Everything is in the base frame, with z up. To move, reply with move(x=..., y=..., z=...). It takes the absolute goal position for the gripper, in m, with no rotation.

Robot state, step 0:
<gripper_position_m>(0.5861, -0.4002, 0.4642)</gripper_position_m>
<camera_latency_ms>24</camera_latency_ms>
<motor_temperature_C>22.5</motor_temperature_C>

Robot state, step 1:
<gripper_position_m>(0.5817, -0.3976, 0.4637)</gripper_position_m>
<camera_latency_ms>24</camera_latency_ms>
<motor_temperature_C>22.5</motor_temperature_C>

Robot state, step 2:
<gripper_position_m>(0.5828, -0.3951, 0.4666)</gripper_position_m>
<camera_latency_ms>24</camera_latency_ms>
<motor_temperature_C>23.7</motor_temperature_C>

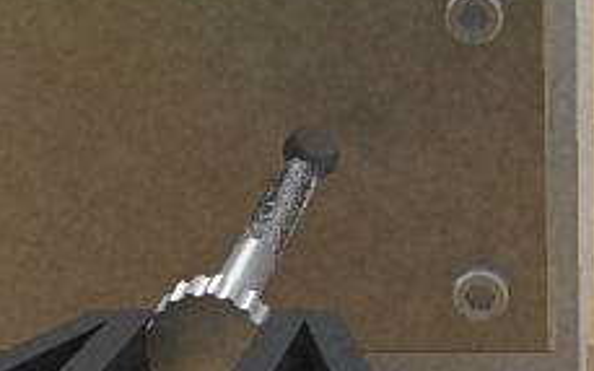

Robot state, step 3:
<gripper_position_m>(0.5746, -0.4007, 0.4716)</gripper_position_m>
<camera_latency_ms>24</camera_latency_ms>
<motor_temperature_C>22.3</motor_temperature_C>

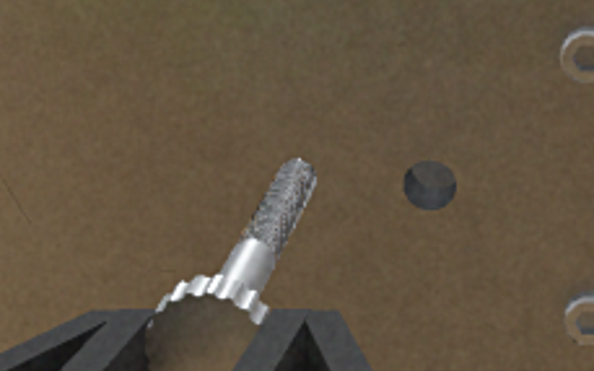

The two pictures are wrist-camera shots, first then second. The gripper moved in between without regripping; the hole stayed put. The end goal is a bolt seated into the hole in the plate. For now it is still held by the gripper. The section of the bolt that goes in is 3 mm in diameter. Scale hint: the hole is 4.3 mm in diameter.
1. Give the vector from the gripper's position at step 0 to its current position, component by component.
(-0.0115, -0.0005, 0.0074)

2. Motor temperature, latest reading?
22.3 C
